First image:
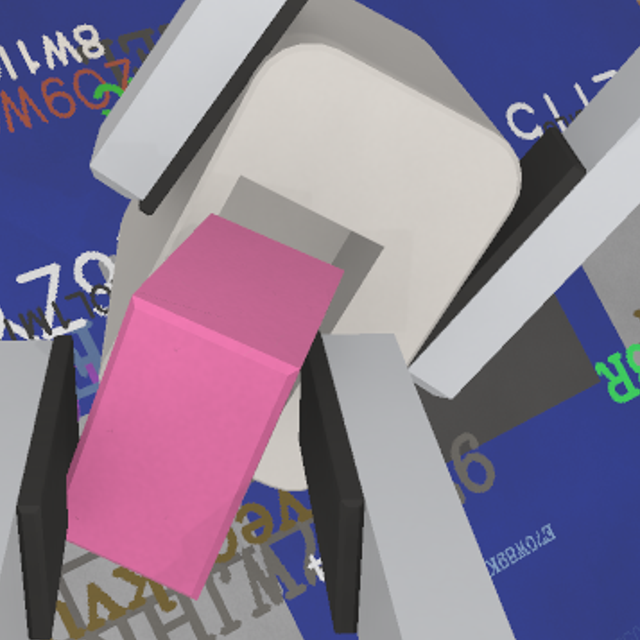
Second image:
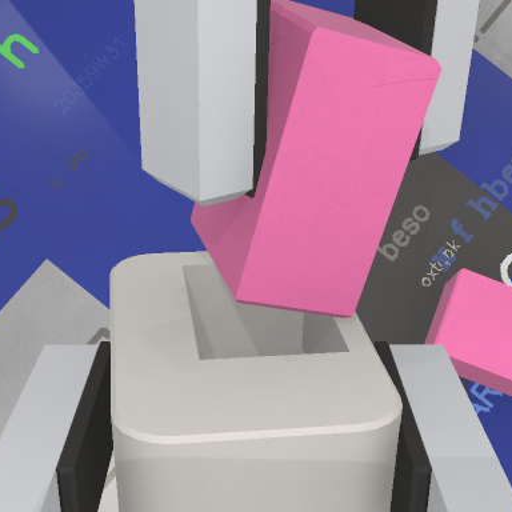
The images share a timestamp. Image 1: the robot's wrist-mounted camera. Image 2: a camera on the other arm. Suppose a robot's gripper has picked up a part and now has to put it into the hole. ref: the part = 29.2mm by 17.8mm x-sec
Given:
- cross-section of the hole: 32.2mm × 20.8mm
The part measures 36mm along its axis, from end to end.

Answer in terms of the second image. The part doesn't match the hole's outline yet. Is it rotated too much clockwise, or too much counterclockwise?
It's rotated too much counterclockwise.

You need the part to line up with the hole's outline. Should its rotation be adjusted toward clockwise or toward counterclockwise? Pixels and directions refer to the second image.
It should be adjusted toward clockwise.

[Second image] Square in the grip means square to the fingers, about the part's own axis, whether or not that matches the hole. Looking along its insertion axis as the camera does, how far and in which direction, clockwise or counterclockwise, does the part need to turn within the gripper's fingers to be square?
It needs to turn 21° counterclockwise in the fingers.

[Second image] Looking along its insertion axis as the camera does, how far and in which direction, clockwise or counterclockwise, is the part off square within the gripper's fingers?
It's 21° clockwise off square in the fingers.

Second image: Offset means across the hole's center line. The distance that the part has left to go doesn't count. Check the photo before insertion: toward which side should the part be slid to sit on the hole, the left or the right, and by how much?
The left, 0.8 mm

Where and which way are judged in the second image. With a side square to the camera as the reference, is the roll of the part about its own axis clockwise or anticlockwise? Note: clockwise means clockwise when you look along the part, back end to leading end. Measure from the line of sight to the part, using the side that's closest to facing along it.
anticlockwise

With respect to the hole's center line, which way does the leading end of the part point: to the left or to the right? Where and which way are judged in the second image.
left

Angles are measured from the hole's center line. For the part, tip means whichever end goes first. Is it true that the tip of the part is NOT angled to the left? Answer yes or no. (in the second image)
no

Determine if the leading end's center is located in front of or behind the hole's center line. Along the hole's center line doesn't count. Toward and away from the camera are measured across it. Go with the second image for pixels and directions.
behind

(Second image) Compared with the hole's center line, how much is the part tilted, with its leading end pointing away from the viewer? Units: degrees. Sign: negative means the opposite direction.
-4

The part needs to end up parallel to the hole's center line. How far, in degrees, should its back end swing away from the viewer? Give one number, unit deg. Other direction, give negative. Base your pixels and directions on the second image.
-4

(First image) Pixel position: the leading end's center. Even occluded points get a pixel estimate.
(236, 341)

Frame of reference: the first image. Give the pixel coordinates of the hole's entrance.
(252, 315)

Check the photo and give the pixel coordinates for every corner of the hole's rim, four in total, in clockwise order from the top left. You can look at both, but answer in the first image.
(240, 175), (384, 246), (263, 441), (127, 381)

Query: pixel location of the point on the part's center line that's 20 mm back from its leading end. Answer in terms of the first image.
(200, 399)

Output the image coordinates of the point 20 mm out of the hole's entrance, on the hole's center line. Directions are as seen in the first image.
(260, 387)

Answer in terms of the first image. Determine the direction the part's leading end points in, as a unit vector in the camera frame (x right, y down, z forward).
[0.24, -0.36, 0.90]

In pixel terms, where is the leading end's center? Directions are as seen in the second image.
(264, 270)

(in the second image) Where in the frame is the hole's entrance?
(258, 304)

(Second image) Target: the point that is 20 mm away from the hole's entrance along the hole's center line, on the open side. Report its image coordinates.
(261, 175)

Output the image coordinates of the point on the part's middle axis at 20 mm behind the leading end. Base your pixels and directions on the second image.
(303, 141)

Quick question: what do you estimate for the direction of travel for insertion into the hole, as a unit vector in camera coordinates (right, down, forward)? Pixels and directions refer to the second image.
[-0.01, 0.85, 0.53]

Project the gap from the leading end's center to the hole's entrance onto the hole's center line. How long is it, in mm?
4.5 mm

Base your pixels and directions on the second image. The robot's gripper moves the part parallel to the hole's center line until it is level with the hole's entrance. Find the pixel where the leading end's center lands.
(264, 297)

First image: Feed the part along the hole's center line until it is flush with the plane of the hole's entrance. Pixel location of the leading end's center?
(235, 326)

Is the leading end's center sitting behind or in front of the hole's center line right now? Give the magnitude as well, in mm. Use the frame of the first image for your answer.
1.3 mm behind
